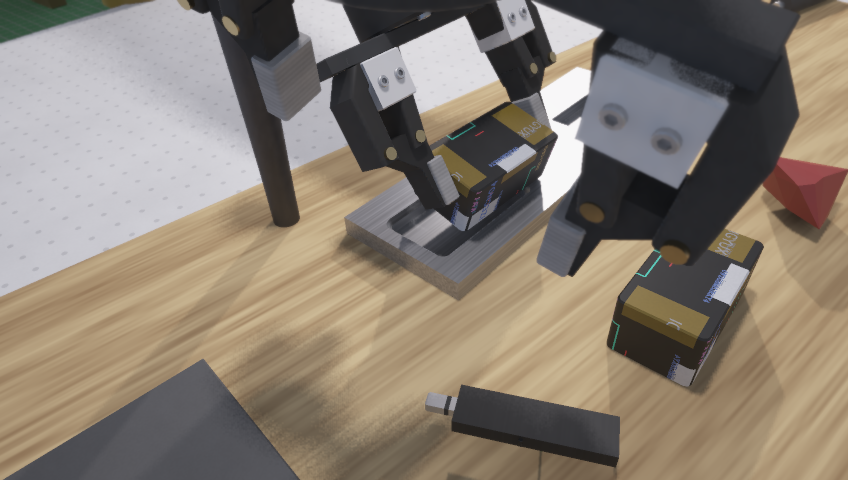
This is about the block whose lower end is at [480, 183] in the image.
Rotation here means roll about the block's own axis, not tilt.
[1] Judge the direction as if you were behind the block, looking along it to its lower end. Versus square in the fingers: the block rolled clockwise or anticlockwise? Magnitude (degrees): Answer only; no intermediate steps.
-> Clockwise, 1°
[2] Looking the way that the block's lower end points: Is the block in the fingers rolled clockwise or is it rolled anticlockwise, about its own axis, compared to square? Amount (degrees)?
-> Clockwise, 1°
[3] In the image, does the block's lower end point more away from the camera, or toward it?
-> Away
